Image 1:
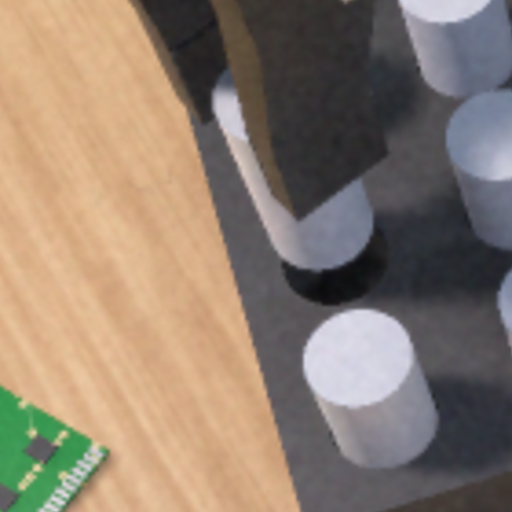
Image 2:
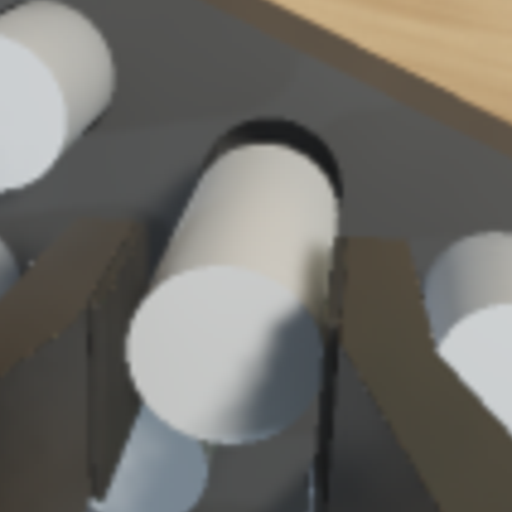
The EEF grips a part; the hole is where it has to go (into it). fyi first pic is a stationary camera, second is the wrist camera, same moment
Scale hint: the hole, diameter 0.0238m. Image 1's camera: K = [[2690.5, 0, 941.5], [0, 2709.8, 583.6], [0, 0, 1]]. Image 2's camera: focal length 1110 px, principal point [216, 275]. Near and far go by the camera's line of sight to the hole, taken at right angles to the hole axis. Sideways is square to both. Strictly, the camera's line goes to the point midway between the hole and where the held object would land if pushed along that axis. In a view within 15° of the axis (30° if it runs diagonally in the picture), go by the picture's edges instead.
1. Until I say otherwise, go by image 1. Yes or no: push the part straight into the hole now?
Yes. It's lined up and straight, so push it straight in.
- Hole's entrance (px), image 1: [335, 257]
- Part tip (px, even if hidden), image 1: [322, 227]
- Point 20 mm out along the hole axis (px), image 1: [316, 211]
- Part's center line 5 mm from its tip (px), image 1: [317, 215]
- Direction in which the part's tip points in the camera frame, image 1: [0.00, 0.39, 0.92]
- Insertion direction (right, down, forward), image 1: [0.00, 0.39, 0.92]
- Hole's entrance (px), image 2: [270, 188]
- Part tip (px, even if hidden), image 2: [264, 212]
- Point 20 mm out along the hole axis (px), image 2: [258, 227]
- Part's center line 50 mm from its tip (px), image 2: [225, 354]
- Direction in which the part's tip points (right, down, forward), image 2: [0.13, -0.37, 0.92]
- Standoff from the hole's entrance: 13.0 mm
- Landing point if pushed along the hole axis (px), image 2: [271, 188]
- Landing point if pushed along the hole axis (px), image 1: [334, 257]
